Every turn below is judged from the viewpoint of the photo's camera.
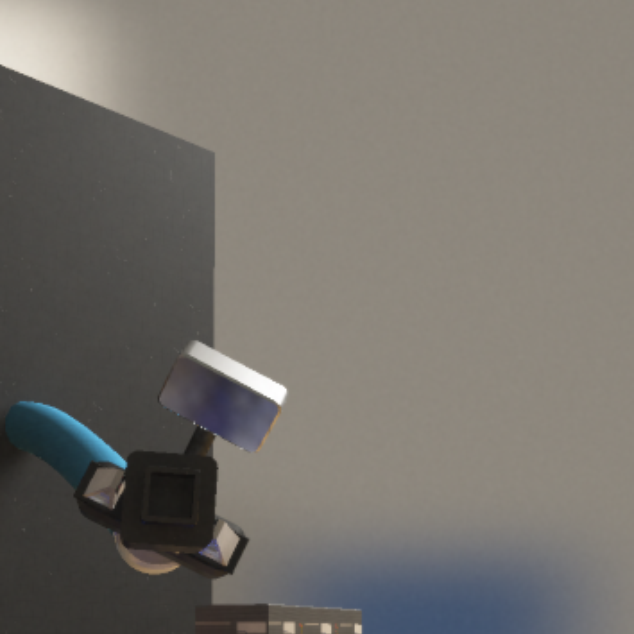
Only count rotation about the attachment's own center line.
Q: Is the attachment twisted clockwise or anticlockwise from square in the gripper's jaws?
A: anticlockwise
